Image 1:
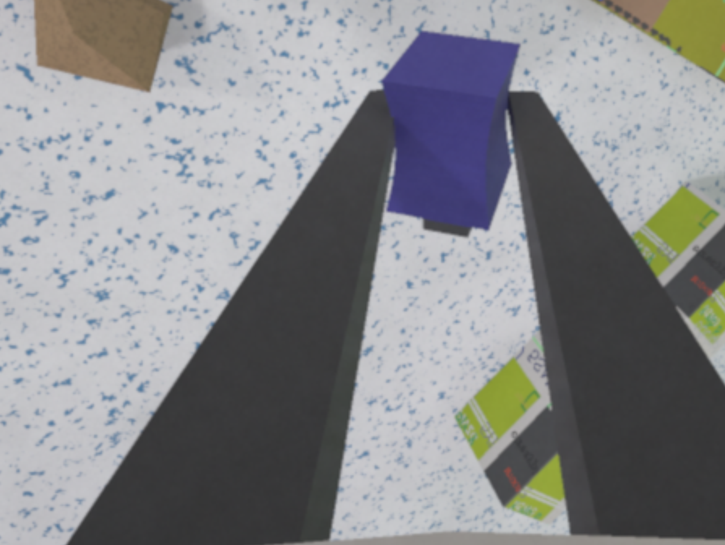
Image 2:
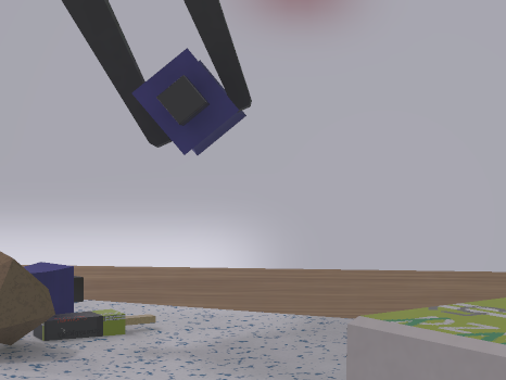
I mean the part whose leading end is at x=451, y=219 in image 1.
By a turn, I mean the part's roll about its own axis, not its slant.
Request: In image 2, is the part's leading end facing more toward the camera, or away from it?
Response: Toward
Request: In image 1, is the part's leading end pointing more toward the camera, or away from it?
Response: Away
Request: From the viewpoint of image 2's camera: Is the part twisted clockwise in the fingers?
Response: No
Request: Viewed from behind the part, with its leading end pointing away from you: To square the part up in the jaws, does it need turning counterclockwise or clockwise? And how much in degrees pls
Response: Counterclockwise, 15.1 deg
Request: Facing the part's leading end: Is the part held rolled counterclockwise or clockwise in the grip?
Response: Counterclockwise
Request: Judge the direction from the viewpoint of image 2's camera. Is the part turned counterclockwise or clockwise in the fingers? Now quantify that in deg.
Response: Counterclockwise, 15.1 deg
